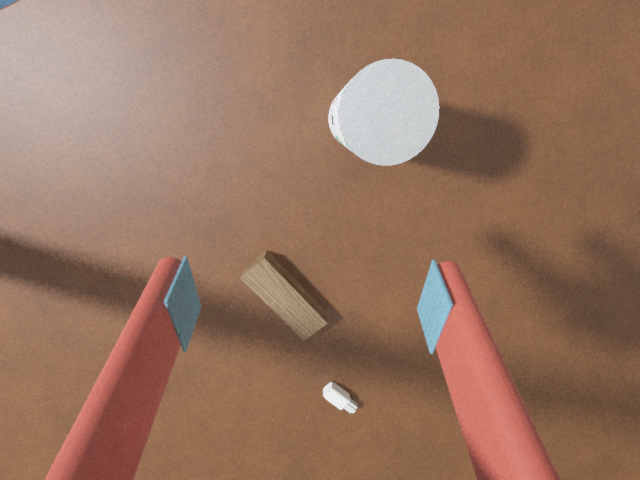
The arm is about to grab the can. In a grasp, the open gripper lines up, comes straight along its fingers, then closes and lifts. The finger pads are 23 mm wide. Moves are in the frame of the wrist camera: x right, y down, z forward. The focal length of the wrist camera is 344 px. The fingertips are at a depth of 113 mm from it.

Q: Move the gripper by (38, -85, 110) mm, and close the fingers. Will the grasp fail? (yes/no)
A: no
